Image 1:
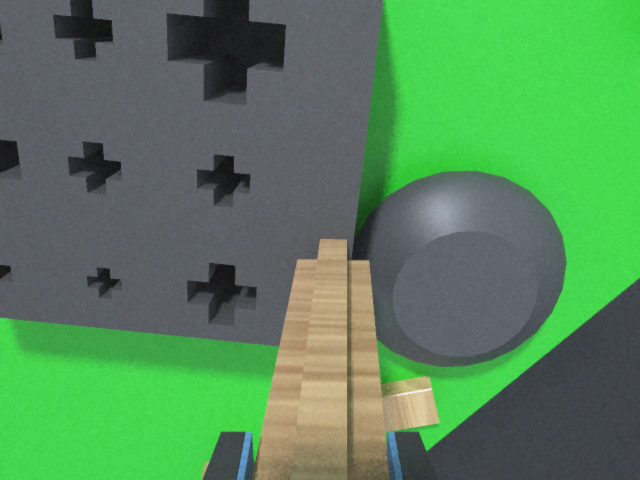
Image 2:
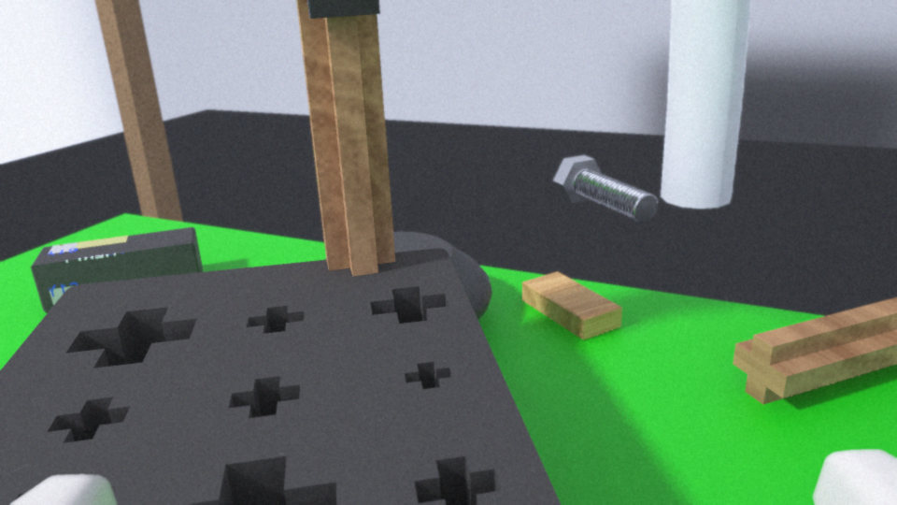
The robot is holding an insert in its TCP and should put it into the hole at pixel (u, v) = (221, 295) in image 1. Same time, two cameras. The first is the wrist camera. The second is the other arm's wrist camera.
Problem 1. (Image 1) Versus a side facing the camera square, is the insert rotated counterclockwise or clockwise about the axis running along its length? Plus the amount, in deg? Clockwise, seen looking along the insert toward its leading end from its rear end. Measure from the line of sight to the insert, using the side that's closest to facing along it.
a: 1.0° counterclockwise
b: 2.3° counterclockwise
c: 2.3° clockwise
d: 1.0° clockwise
b
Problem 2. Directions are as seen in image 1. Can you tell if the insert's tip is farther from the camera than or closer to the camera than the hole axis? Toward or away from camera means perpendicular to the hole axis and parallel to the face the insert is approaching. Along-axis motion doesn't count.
Closer
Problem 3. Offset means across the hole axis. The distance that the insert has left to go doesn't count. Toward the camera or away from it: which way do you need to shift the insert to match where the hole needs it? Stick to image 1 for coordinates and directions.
Away
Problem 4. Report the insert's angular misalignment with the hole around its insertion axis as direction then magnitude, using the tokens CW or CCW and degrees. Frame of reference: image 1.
CCW 5.1
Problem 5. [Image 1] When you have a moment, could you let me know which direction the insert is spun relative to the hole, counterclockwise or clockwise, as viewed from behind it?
Counterclockwise
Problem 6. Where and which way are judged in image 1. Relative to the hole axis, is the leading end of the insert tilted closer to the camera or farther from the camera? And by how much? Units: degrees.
0.0°
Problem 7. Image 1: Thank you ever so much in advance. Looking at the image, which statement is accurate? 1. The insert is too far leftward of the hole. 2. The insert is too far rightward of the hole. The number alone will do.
2
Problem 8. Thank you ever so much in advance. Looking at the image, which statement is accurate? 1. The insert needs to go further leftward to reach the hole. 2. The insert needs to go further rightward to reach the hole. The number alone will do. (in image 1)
1
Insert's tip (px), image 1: (333, 271)
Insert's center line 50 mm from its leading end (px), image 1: (328, 349)
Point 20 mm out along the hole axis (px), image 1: (208, 322)
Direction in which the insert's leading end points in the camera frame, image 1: [0.05, -0.38, 0.92]
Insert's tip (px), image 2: (360, 261)
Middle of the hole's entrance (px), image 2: (409, 303)
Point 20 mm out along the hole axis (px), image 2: (406, 251)
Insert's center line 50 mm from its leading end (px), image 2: (349, 138)
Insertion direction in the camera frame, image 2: [0.04, 0.93, 0.38]
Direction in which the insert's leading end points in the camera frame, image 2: [0.04, 0.93, 0.38]
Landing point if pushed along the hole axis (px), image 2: (360, 261)
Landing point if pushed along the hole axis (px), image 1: (333, 271)
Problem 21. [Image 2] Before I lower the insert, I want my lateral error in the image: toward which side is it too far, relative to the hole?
The left.
